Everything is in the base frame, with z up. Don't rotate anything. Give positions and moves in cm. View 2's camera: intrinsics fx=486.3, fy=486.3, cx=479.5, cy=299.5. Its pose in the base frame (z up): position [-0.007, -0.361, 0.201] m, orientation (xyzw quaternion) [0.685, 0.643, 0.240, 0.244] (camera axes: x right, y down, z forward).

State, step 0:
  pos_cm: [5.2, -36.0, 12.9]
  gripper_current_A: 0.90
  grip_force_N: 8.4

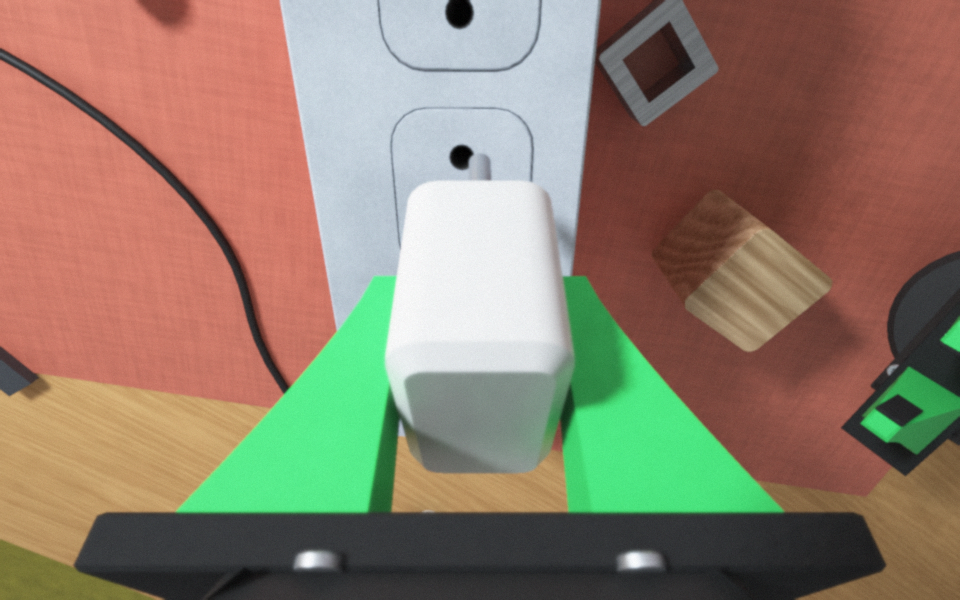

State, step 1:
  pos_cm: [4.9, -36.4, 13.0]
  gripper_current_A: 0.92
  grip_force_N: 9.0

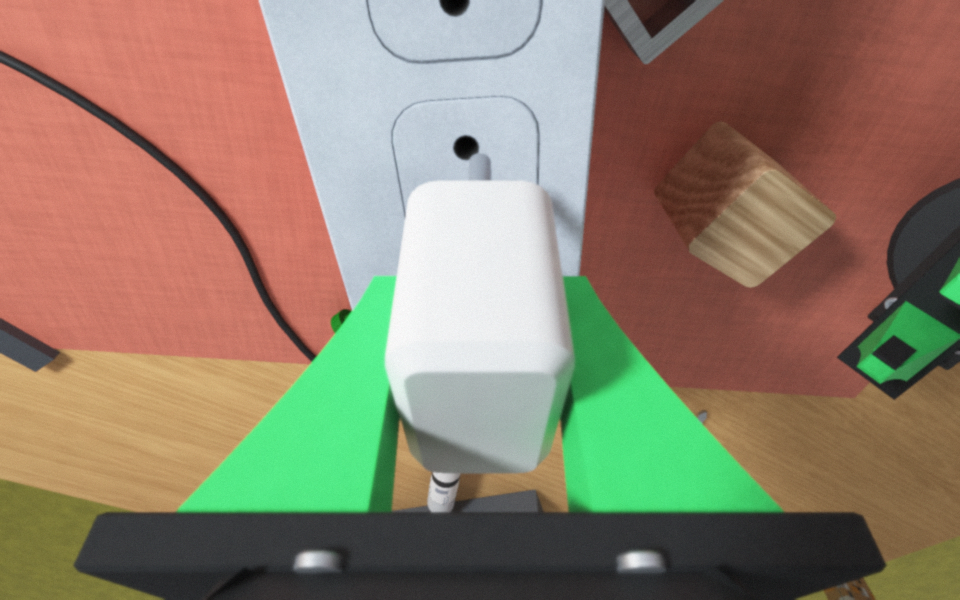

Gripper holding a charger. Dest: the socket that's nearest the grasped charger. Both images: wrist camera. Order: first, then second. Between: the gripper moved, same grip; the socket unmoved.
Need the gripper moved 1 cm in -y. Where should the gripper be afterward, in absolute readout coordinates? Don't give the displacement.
[4.9, -37.4, 13.0]

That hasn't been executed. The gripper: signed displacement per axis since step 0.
[-0.3, -0.4, 0.1]
